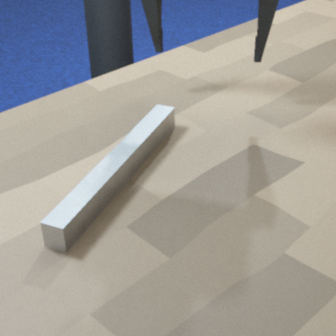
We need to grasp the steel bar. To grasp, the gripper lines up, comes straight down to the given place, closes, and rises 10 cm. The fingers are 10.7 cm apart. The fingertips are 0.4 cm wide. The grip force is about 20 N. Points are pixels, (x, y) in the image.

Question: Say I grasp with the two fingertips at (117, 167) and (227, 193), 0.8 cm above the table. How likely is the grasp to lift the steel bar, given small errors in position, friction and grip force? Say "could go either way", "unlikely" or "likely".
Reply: unlikely
